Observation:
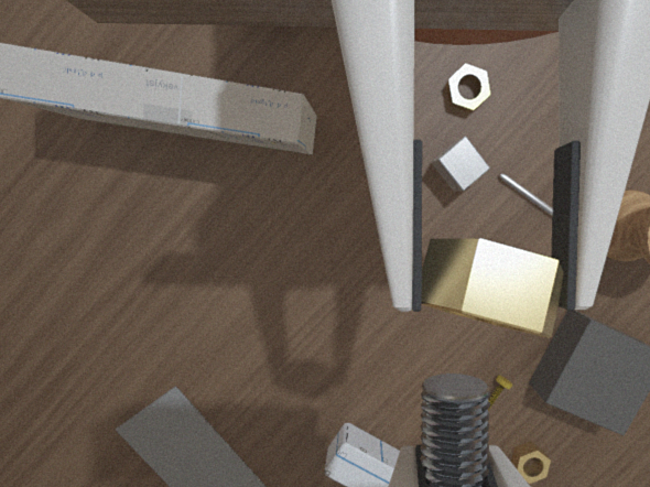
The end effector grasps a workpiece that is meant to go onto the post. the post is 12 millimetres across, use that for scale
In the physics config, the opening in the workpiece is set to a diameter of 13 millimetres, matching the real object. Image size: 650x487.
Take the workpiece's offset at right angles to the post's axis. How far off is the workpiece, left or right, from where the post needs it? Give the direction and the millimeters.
4 mm right
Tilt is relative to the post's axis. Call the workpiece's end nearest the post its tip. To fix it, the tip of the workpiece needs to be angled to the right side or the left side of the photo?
It needs to be angled to the right side.
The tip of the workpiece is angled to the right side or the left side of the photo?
It is angled to the left side.
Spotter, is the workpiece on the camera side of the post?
Yes
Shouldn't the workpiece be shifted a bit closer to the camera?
No
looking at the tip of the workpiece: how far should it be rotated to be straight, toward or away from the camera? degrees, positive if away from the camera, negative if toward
+13.1°
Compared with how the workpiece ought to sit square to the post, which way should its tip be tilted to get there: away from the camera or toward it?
Away from the camera
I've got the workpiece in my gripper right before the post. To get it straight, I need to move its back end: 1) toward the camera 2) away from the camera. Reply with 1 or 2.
1
